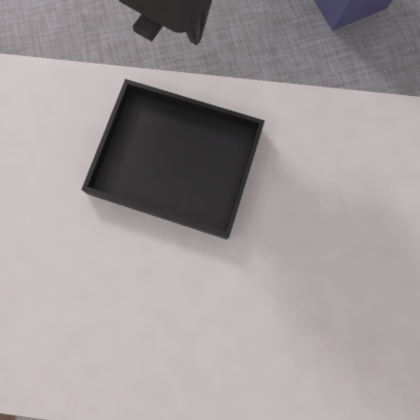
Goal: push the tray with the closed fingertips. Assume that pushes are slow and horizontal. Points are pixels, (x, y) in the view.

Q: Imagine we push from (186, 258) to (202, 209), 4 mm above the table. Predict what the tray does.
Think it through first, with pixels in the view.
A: In the view, it goes mostly up.
The center of mass is at (175, 159).
The push's line passes right of the center of mass.
Pushing up, right of the center of mass, turns it counterclockwise.
Answer: It slides, and turns counterclockwise by about 10° (seen from above).
